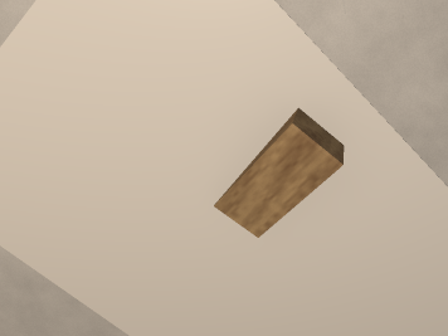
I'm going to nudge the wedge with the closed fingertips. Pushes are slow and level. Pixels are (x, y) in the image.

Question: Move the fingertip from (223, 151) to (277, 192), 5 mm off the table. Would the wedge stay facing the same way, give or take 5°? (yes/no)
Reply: no
